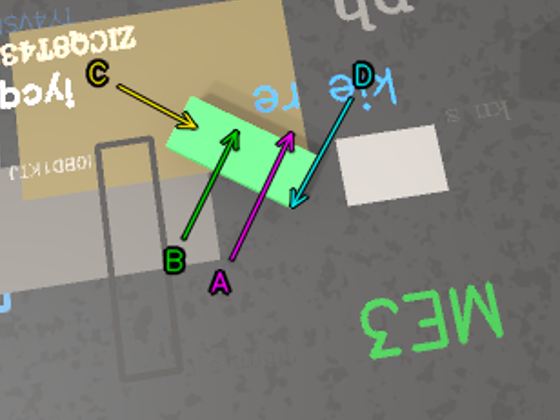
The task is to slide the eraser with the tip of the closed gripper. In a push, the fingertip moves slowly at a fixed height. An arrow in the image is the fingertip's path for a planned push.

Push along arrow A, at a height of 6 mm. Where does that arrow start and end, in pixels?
From (231, 259) to (291, 134)

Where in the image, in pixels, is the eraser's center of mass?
(242, 153)

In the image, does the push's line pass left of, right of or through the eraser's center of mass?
Right of it

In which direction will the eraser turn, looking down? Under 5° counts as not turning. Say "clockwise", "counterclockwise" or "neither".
counterclockwise
